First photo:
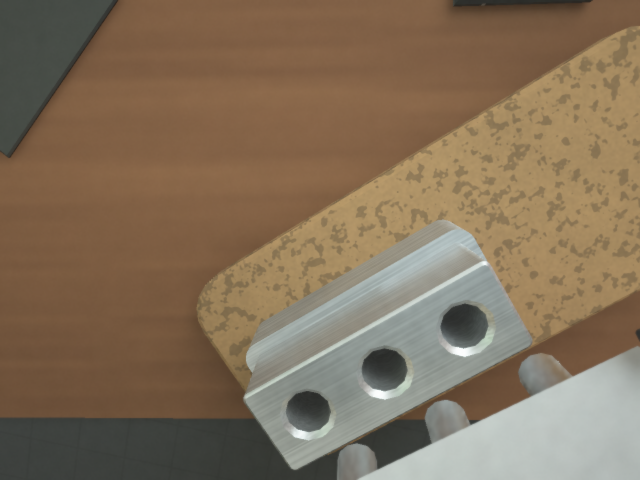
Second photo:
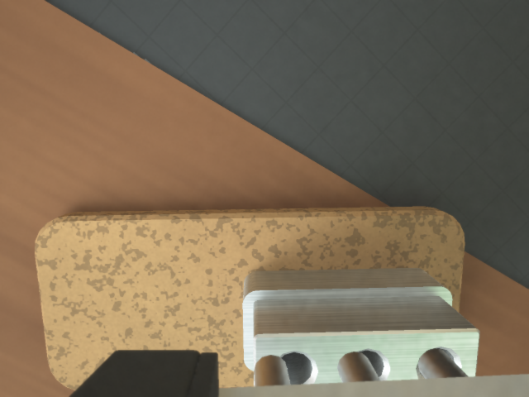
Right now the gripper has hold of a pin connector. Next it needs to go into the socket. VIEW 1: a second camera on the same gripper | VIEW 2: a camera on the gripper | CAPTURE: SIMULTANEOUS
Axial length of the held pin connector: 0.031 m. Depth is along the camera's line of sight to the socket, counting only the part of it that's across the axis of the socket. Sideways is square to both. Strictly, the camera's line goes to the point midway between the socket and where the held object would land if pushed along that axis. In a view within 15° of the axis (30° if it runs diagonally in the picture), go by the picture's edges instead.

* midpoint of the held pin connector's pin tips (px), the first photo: (445, 418)
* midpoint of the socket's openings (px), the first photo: (384, 372)
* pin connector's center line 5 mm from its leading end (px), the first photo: (455, 445)
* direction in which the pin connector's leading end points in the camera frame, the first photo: [0.06, -0.20, 0.98]
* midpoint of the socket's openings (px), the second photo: (367, 369)
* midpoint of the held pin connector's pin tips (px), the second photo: (353, 366)
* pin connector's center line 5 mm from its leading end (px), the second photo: (364, 390)
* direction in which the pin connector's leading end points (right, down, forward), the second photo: [-0.07, -0.17, 0.98]
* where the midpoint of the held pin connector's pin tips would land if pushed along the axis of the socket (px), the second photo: (342, 341)
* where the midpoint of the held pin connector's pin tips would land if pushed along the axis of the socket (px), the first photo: (432, 389)
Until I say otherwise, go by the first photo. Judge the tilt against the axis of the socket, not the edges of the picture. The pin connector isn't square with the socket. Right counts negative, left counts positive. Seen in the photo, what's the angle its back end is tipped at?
2.0°
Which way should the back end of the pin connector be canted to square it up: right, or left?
It should be canted right.
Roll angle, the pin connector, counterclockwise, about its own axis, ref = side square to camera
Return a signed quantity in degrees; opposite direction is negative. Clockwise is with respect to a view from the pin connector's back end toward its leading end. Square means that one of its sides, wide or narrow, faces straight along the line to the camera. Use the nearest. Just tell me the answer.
10.4
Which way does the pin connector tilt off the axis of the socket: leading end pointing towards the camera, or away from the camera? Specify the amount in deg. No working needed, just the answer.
towards, 0.4°
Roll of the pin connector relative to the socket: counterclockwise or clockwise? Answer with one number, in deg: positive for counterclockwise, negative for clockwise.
-0.5
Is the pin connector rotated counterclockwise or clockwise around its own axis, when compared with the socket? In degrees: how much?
clockwise, 0.5°
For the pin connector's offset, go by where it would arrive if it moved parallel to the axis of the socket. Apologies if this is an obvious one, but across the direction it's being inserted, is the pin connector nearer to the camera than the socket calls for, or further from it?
further
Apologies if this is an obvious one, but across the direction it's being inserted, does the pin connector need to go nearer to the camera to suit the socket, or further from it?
nearer
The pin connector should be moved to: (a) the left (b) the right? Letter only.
a
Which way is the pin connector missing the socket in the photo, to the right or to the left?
It's missing it to the right.
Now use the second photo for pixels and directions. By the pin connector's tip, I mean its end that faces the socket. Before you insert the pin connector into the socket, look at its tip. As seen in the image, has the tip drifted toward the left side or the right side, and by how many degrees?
The left side, 1.8 degrees
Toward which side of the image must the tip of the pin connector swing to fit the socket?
Right
